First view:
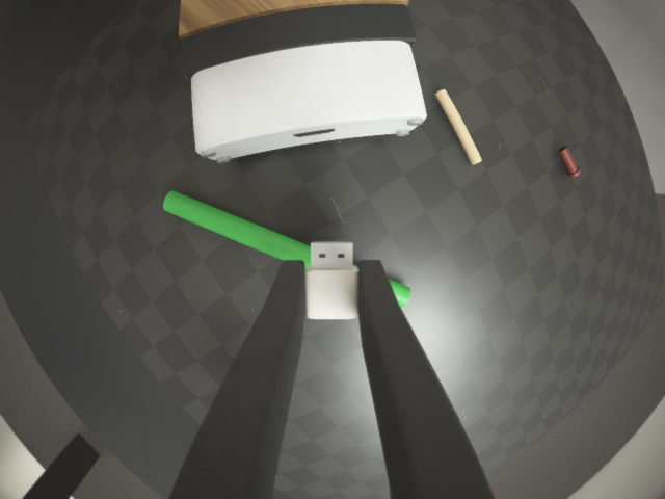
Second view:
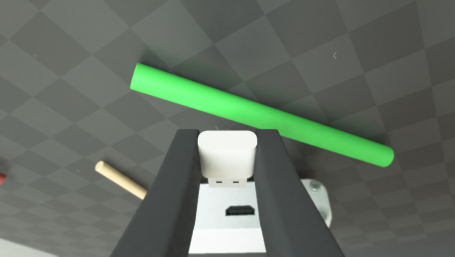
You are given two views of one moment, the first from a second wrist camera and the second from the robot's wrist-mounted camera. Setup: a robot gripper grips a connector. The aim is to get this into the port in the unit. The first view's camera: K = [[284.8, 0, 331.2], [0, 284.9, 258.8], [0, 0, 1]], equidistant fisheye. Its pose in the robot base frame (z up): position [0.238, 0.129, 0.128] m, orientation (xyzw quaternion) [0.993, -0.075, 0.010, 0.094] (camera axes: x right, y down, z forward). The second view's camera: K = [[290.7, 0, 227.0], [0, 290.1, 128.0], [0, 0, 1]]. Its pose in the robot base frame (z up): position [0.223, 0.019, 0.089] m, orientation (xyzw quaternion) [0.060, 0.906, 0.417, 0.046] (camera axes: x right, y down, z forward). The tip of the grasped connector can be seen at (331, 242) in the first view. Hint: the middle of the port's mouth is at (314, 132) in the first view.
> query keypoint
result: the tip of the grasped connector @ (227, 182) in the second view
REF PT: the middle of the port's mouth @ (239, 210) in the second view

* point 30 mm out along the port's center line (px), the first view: (326, 213)
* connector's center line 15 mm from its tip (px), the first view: (331, 284)
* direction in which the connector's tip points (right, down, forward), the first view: [0.00, -0.98, -0.20]
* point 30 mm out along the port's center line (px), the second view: (231, 180)
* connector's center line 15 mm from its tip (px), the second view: (227, 160)
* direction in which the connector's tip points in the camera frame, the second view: [0.00, 0.66, 0.75]
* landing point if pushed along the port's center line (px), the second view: (239, 223)
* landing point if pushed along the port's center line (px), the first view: (314, 127)
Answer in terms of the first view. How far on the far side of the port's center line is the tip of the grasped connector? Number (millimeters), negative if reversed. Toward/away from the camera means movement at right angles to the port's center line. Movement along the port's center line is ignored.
-6.8
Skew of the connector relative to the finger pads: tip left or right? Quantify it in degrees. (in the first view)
0°
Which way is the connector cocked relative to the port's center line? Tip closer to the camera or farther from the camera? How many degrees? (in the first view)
0°
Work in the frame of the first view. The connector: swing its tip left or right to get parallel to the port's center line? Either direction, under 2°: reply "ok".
left
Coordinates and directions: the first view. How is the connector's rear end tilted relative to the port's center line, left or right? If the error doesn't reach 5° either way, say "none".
left
